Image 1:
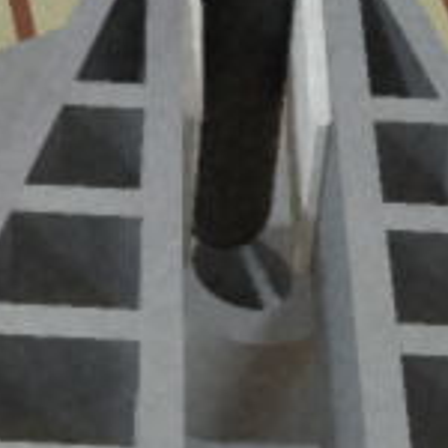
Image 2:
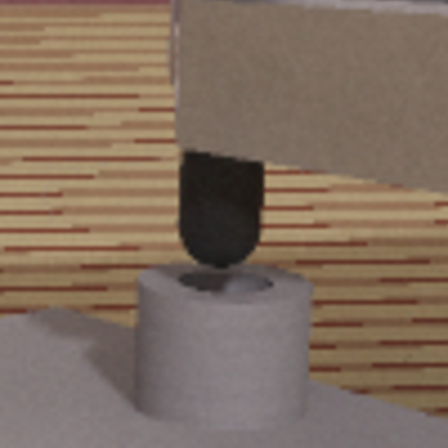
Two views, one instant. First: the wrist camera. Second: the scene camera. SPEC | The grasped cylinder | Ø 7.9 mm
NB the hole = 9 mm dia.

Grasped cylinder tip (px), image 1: (222, 236)
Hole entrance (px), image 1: (242, 270)
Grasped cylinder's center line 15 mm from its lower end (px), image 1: (235, 98)
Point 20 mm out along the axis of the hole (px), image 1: (314, 96)
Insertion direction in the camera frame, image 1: [-0.27, 0.80, 0.53]
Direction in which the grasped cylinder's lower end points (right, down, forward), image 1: [-0.05, 0.84, 0.53]
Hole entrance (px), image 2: (225, 281)
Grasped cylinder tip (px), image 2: (218, 263)
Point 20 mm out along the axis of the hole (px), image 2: (235, 73)
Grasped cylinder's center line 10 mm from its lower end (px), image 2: (222, 166)
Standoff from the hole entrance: 0.24 cm
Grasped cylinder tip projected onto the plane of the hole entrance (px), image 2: (217, 288)
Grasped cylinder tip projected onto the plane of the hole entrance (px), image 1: (214, 256)

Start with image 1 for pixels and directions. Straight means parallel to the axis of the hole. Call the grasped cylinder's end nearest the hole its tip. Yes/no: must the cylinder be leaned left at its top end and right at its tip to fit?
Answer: no

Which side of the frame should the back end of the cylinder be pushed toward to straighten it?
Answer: Right

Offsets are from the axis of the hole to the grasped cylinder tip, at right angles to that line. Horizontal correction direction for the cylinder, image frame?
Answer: right
